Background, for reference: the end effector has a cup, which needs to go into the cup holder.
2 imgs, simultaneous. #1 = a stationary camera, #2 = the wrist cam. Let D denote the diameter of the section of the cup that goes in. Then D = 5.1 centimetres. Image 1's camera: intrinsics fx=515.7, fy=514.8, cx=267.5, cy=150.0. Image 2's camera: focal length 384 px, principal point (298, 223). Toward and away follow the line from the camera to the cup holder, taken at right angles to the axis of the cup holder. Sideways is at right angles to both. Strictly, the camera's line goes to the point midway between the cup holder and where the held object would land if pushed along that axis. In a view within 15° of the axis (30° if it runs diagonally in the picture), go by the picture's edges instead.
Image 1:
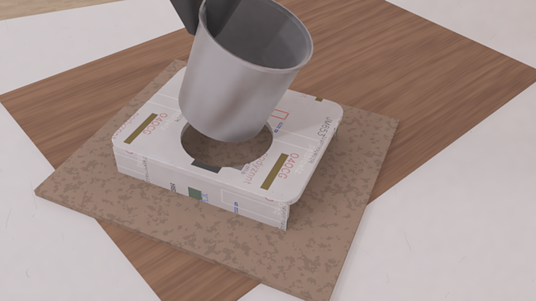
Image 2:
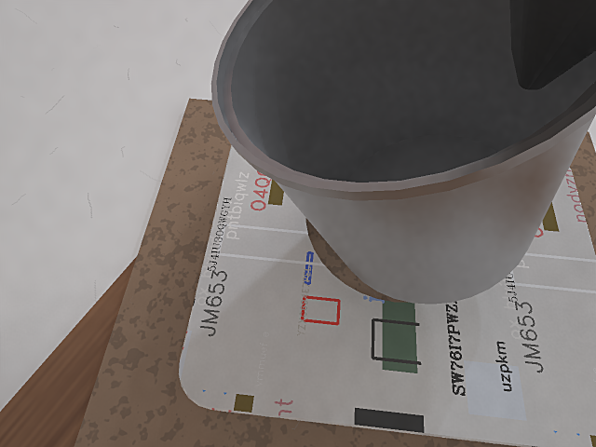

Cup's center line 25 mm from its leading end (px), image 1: (236, 76)
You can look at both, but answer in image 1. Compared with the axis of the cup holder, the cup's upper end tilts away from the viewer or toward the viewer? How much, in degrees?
9° toward
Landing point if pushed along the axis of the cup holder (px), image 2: (410, 234)
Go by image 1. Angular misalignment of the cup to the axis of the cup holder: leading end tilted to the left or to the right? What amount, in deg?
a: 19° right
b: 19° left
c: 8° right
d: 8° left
b
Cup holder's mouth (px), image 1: (227, 135)
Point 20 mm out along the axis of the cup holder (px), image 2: (409, 180)
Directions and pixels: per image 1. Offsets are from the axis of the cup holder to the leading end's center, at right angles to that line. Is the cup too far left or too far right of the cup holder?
left
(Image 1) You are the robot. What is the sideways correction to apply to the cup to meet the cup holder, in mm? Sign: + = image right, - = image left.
+2.1 mm
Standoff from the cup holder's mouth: 0.0146 m
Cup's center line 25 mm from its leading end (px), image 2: (415, 154)
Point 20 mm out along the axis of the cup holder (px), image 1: (226, 107)
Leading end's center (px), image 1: (222, 107)
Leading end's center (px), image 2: (425, 210)
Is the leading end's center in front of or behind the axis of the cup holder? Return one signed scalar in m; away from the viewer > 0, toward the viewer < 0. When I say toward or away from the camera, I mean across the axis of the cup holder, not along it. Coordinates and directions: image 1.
0.0073
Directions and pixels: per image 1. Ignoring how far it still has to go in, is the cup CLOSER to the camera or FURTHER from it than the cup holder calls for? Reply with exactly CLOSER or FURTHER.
FURTHER
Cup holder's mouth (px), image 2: (392, 217)
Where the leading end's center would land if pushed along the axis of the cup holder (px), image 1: (223, 127)
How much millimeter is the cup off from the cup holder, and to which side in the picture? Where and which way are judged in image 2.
7.1 mm to the right
